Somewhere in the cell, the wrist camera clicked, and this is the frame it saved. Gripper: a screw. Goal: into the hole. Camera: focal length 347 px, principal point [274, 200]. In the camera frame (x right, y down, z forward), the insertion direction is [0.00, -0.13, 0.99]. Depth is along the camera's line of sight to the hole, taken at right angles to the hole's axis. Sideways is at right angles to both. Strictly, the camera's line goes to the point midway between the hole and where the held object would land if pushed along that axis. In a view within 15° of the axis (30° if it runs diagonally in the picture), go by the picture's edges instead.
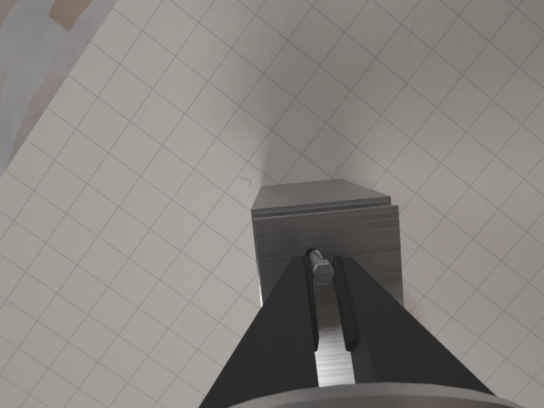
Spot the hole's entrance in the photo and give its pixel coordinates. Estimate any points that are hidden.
[311, 254]
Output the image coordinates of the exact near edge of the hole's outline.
[309, 248]
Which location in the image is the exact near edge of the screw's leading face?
[313, 250]
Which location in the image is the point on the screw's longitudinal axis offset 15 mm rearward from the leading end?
[321, 270]
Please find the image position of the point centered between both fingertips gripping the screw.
[320, 261]
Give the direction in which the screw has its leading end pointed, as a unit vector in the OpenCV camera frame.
[0.00, -0.13, 0.99]
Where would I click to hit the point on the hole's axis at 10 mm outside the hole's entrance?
[314, 263]
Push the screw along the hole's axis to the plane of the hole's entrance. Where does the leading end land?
[315, 254]
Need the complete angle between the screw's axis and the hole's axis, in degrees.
0°
